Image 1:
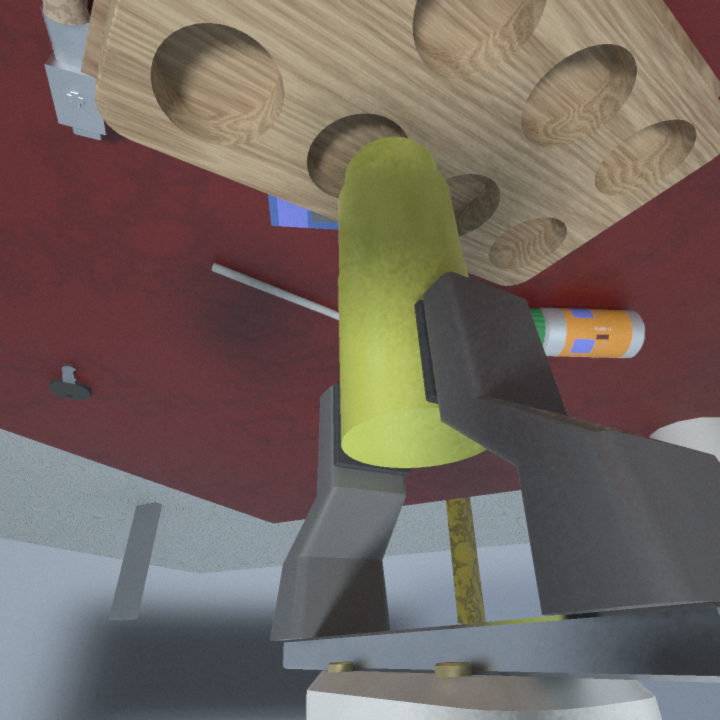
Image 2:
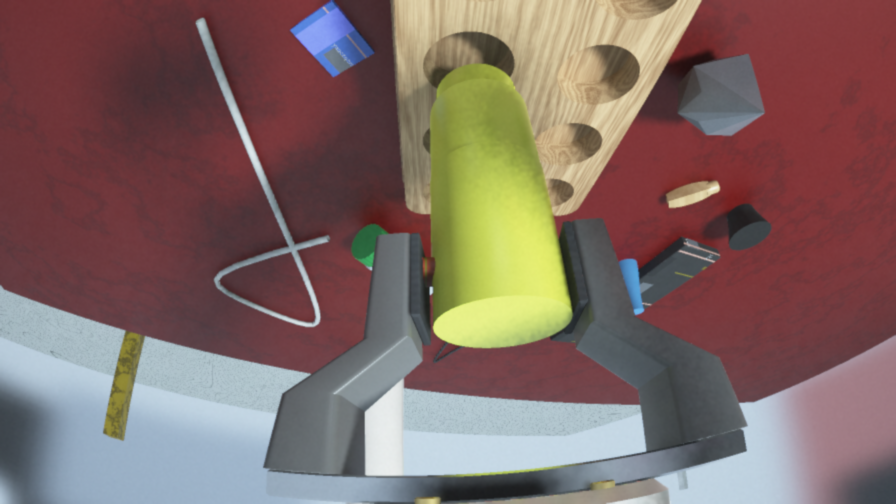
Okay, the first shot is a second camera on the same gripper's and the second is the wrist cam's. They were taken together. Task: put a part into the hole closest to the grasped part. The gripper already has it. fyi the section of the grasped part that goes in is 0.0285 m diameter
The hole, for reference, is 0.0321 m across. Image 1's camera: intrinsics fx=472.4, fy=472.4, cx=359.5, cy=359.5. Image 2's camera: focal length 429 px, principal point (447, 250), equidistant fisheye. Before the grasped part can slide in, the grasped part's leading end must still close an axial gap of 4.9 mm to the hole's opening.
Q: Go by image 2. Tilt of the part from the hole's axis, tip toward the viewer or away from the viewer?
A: away

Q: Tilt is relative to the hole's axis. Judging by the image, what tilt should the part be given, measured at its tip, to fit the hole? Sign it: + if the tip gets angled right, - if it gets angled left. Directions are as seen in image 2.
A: 2°

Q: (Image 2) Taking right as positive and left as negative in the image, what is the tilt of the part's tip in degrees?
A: -2°

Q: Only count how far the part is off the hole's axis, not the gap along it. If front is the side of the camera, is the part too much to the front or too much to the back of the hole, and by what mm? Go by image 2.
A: Too much to the back, 9 mm.

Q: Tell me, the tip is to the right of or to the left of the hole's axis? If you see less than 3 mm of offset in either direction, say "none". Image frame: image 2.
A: none

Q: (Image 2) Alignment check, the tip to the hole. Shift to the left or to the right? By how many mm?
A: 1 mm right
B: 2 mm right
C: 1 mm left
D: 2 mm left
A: D
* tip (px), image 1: (390, 176)
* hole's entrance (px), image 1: (359, 160)
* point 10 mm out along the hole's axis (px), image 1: (364, 184)
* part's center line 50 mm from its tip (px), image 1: (404, 305)
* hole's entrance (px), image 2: (468, 66)
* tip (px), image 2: (475, 94)
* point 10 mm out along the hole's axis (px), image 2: (470, 86)
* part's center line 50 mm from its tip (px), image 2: (489, 203)
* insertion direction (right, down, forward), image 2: [-0.02, -0.92, 0.39]
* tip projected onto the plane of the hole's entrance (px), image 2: (474, 84)
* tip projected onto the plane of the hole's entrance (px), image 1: (387, 165)
